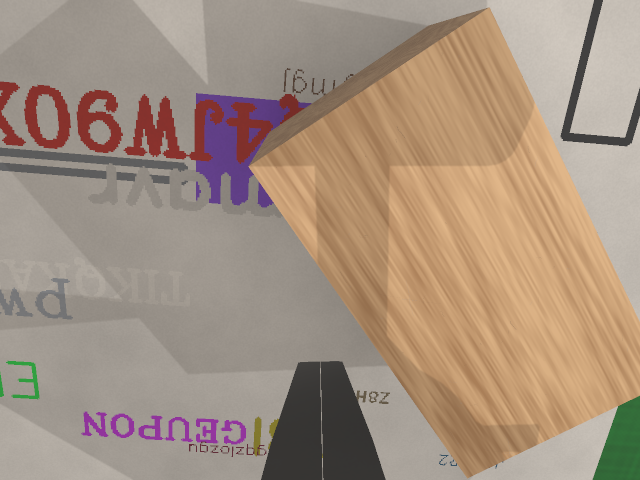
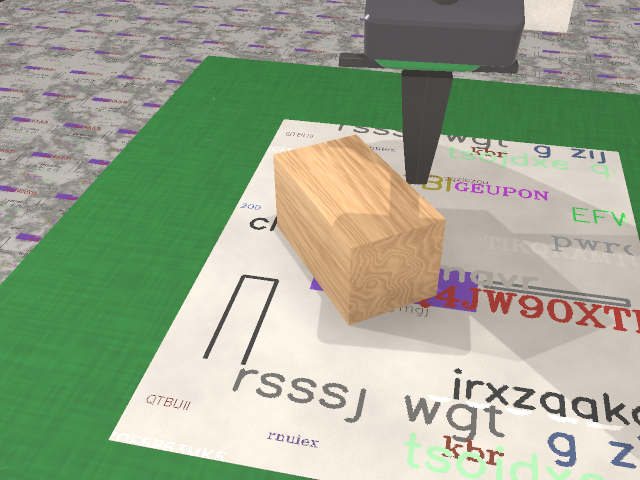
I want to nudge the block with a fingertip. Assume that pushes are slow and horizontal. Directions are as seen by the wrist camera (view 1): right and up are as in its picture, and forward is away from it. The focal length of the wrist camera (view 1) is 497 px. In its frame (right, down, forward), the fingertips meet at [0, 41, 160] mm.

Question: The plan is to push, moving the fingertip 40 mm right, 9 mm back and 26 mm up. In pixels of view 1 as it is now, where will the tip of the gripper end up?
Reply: [453, 290]

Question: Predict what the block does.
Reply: It slides, and turns counterclockwise by about 20° (seen from above).

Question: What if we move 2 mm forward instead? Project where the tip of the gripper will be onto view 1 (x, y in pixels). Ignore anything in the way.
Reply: [320, 365]
